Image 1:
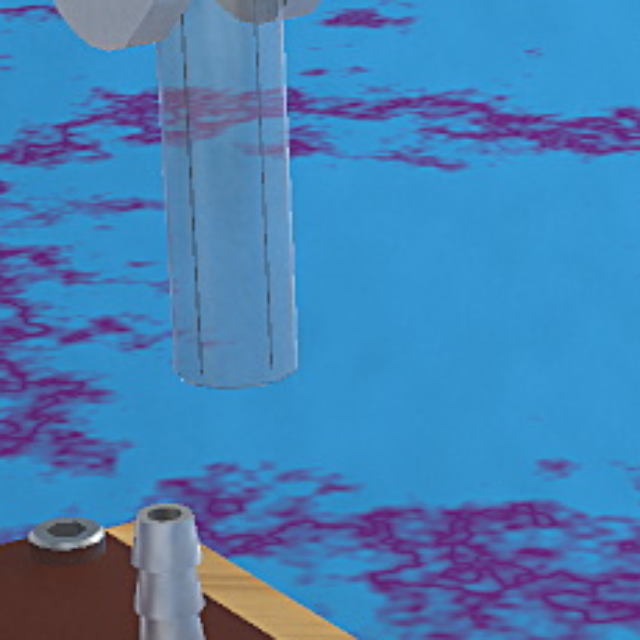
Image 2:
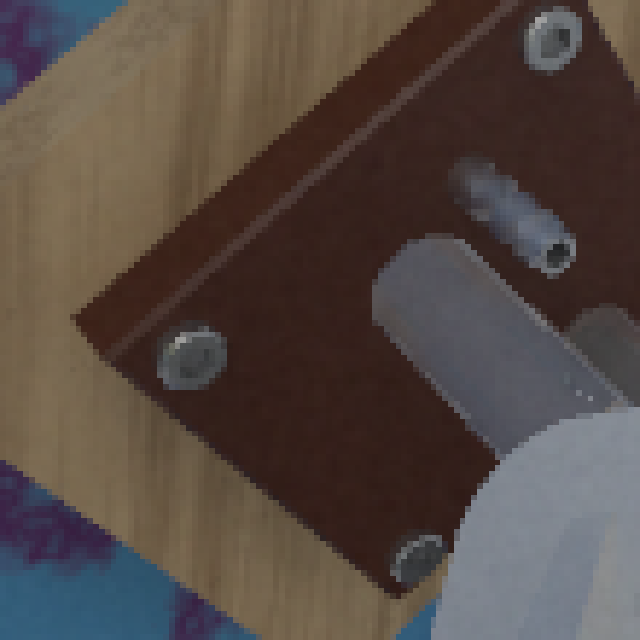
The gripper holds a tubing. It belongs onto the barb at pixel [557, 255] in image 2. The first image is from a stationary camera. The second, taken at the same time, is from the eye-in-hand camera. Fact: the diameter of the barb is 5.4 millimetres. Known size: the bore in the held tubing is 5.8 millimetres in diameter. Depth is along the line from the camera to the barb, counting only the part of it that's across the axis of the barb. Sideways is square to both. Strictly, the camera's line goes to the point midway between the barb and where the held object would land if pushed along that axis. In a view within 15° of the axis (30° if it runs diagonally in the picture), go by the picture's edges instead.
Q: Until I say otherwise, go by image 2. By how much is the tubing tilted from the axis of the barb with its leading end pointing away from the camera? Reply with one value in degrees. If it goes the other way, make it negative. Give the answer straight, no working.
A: 0
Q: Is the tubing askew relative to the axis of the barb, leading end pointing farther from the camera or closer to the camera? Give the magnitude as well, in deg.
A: 0 degrees
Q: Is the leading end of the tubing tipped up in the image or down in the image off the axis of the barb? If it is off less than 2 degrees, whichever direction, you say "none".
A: none
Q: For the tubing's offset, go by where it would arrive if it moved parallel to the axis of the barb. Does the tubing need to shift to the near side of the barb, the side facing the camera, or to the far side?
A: far
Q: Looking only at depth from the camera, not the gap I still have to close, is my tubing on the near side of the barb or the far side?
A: It's on the near side.
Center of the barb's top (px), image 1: (164, 514)
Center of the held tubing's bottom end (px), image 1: (236, 369)
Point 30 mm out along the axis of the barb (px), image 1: (143, 129)
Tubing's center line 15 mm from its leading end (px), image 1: (227, 188)
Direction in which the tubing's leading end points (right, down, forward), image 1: [0.04, 0.94, 0.33]
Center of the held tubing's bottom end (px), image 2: (423, 285)
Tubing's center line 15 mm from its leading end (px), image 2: (517, 383)
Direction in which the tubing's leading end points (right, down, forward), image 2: [-0.59, -0.53, 0.60]
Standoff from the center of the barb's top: 5 mm
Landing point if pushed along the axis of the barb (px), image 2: (392, 254)
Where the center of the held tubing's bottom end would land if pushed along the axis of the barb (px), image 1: (239, 430)
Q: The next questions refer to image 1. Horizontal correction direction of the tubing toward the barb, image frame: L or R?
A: L
